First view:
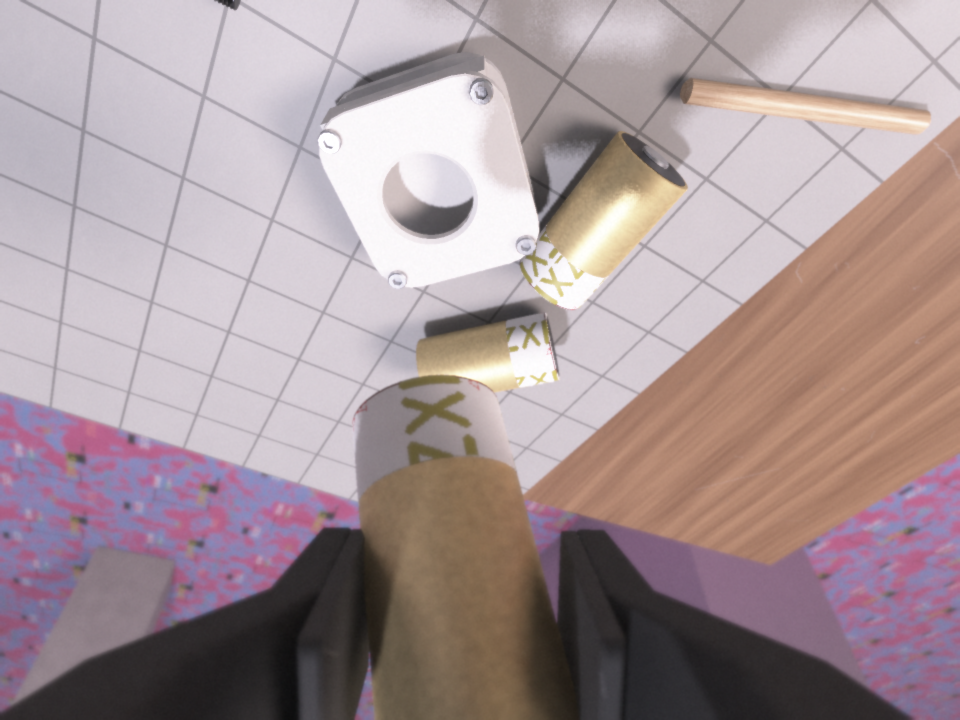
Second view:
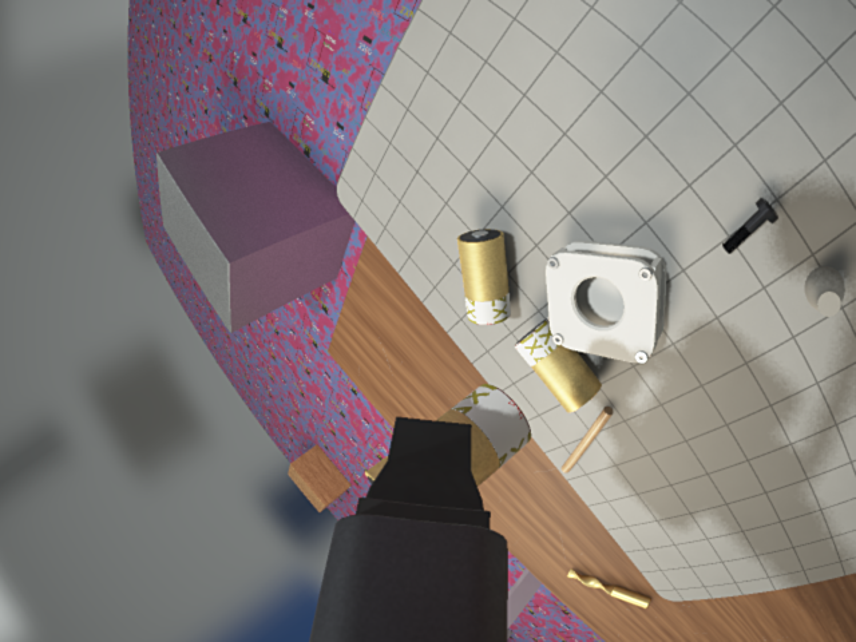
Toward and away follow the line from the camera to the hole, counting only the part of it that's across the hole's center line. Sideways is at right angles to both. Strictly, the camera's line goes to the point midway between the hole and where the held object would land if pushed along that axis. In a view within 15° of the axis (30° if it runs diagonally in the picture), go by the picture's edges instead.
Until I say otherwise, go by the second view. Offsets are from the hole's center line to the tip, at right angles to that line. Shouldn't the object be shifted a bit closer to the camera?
Yes
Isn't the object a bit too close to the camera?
No
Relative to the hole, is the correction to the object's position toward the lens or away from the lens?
Toward the lens
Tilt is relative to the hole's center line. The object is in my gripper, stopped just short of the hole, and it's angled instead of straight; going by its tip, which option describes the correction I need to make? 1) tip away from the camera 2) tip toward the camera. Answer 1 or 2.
1
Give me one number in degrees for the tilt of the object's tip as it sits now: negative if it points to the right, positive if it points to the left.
-5.7°
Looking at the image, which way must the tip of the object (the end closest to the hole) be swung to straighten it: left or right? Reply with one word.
left
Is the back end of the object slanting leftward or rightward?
It slants leftward.
